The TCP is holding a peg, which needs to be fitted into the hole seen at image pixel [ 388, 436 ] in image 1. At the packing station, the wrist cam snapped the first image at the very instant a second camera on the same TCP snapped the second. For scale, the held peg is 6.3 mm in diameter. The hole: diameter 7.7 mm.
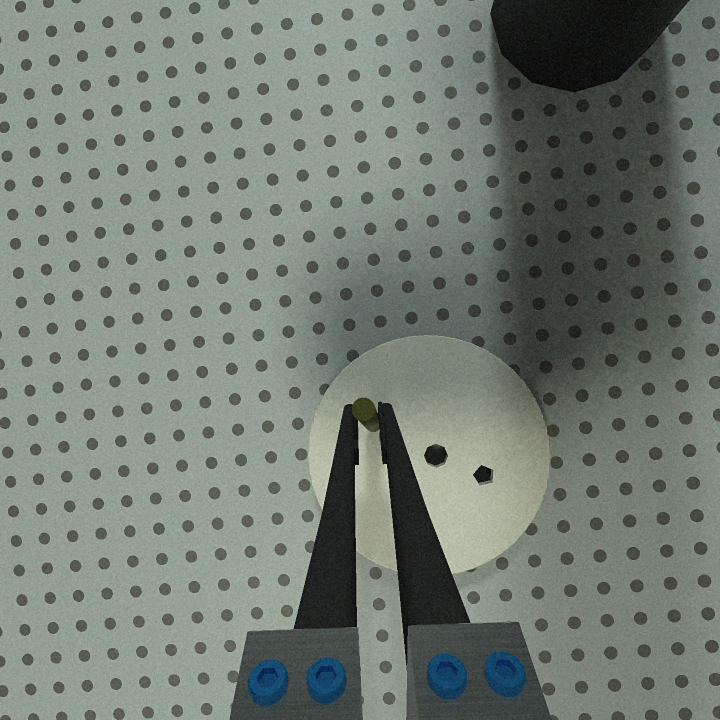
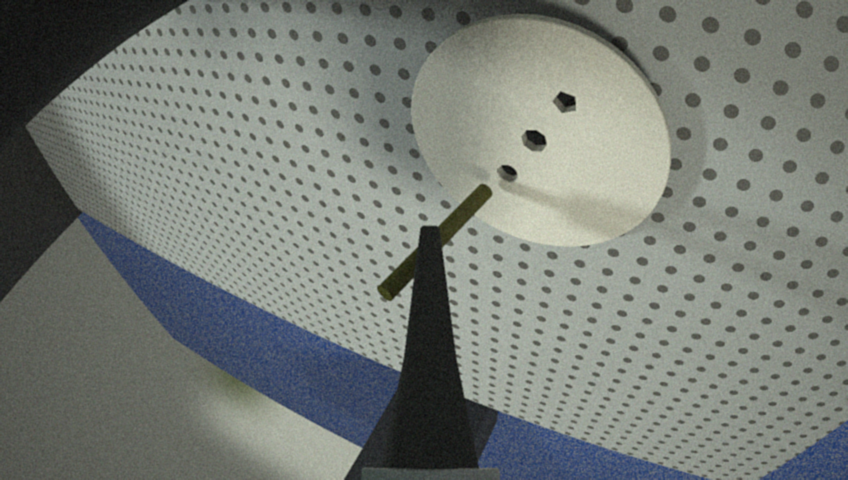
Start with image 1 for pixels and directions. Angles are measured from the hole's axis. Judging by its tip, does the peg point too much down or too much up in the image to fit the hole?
down

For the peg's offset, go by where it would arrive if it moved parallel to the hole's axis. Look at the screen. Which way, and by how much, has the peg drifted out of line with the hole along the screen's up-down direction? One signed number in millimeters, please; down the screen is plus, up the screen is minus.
-5.7 mm

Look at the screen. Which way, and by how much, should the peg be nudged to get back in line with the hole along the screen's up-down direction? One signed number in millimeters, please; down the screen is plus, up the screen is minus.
+5.7 mm

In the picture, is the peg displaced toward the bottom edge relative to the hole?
No

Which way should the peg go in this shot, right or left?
It should go right.
